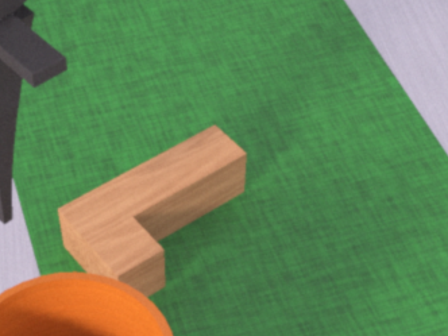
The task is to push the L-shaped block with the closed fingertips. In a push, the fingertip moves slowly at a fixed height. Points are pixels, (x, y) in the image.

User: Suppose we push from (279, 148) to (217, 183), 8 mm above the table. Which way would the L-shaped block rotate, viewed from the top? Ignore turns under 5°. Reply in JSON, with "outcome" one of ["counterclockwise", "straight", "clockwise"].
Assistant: {"outcome": "straight"}
